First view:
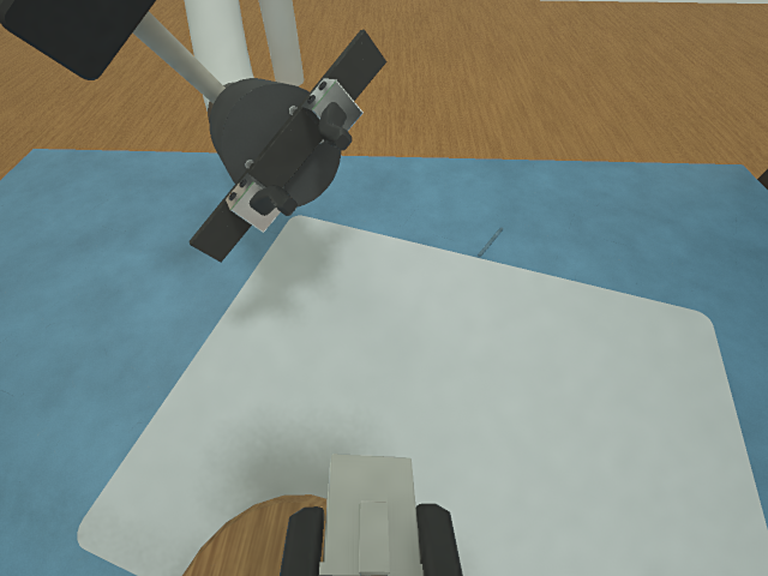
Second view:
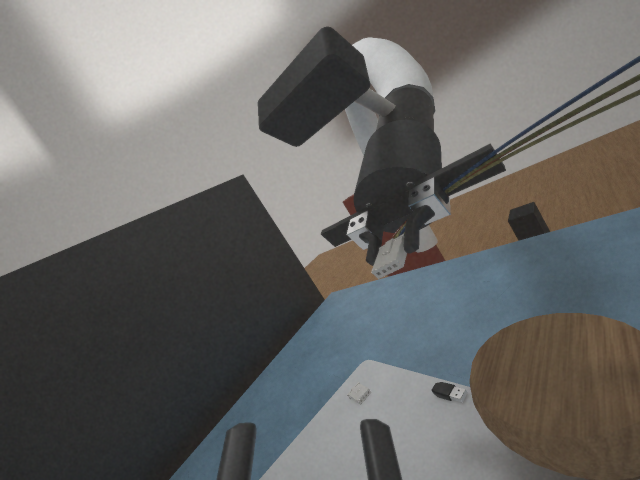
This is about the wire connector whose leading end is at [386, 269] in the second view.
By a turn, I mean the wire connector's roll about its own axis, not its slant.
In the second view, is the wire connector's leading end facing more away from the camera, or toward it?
Toward
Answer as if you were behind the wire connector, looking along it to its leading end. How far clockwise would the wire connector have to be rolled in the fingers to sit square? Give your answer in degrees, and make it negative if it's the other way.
-8
